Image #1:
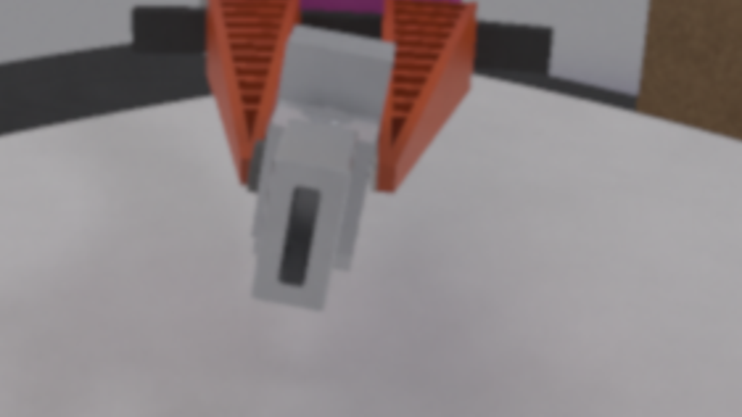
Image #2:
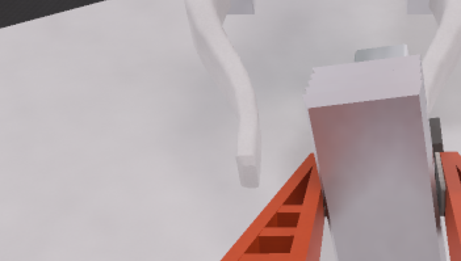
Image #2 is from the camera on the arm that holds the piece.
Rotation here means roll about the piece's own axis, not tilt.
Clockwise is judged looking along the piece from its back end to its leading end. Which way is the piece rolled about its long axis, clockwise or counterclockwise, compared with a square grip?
counterclockwise
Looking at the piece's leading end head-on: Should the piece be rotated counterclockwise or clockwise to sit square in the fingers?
counterclockwise
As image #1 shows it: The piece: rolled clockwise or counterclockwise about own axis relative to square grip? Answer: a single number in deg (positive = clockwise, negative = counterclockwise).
+8
